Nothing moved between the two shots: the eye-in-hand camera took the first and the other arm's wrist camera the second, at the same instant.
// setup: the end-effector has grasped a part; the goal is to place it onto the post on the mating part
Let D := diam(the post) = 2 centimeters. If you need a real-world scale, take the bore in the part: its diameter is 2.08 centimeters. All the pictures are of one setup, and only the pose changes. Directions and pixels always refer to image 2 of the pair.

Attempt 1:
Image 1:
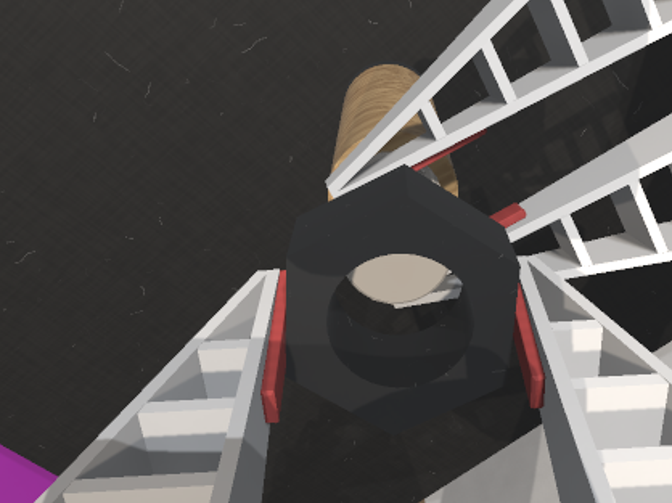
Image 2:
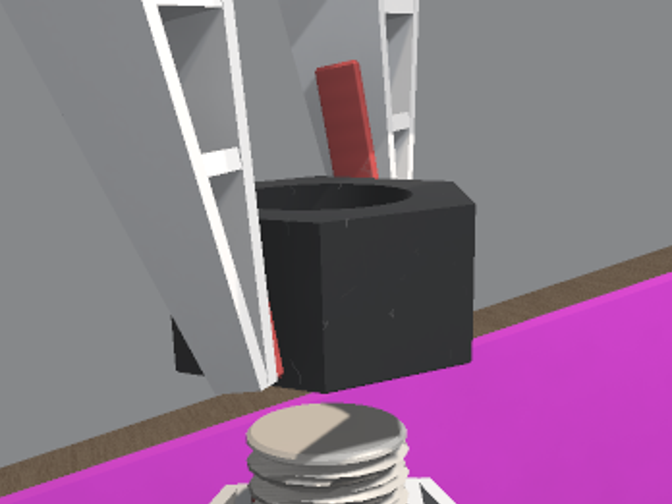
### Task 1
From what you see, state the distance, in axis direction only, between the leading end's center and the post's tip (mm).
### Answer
10 mm

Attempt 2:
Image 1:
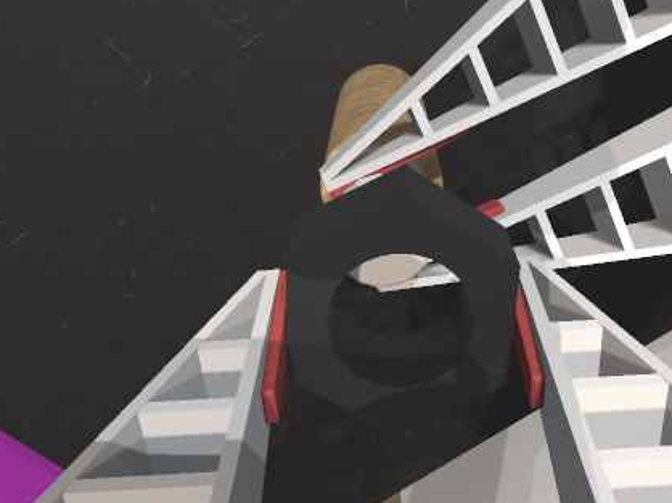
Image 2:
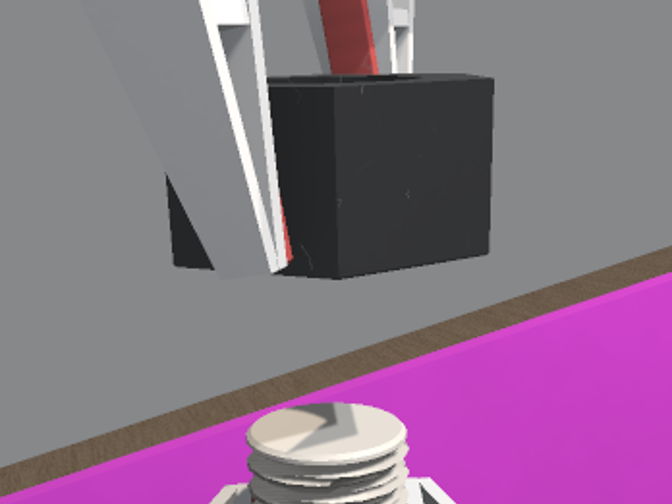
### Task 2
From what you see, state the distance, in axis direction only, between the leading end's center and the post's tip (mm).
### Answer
22 mm

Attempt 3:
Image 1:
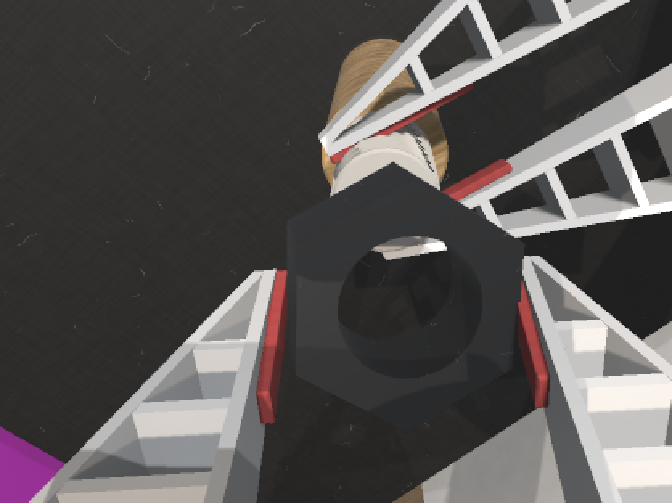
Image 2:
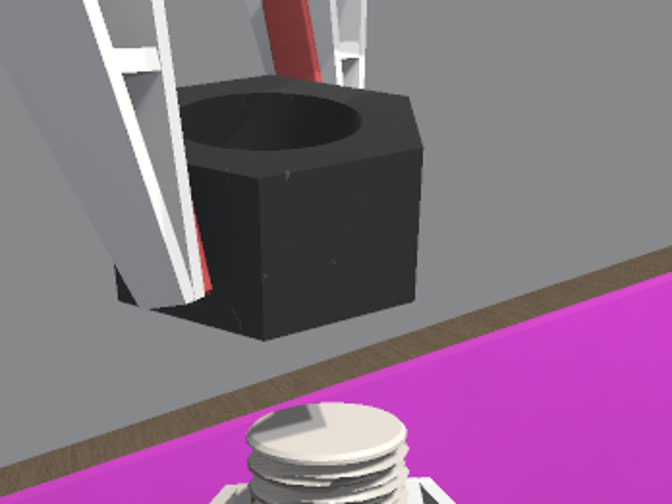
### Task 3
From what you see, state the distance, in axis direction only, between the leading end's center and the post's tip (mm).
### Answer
19 mm

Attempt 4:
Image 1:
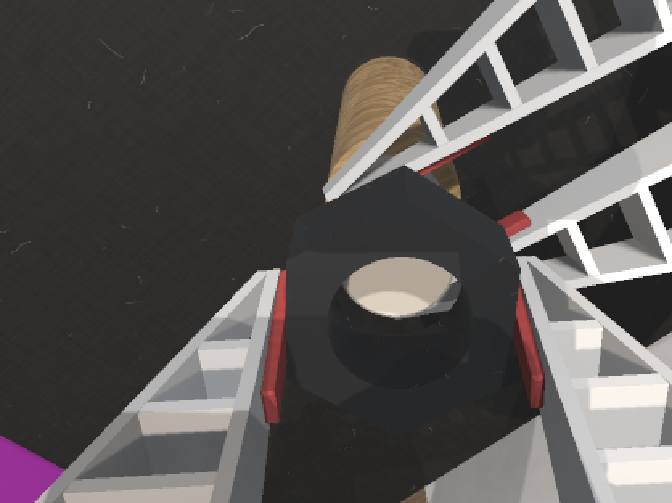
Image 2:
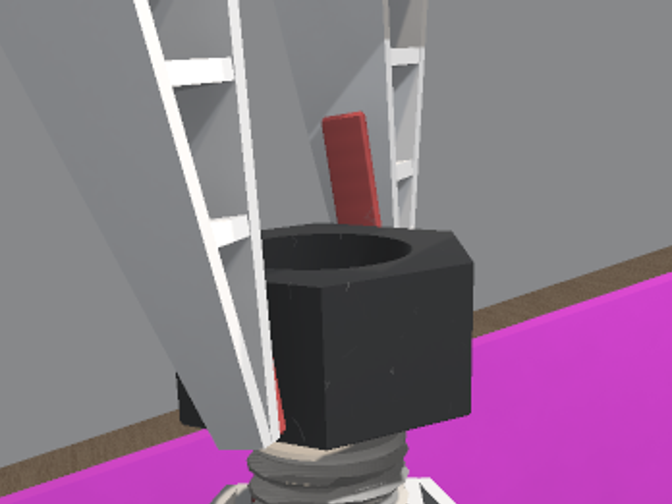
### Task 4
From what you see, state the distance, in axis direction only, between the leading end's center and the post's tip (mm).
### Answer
4 mm

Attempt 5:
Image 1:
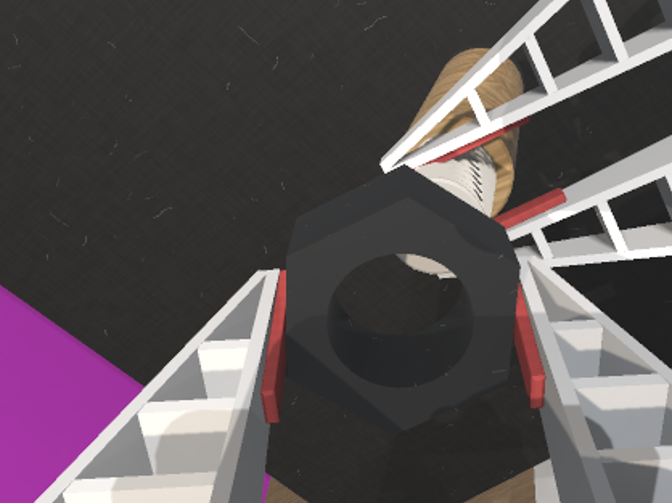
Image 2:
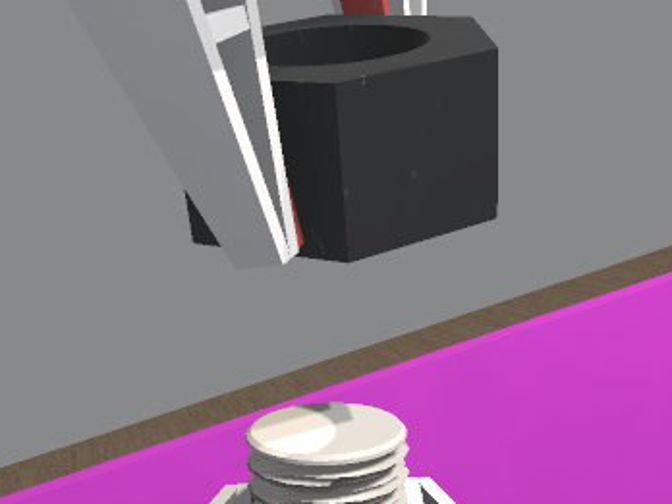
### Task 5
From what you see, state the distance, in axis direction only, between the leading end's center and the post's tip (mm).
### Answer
26 mm
